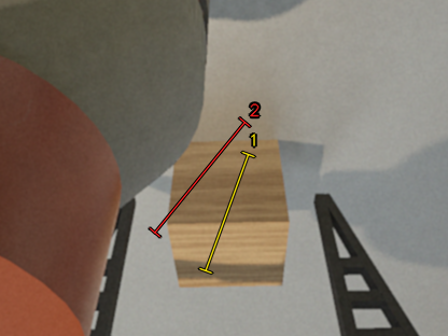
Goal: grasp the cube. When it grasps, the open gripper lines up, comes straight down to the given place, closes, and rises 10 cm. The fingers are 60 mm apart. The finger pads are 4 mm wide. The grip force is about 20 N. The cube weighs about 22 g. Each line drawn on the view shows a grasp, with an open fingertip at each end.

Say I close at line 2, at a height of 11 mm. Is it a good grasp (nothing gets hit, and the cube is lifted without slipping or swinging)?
No.
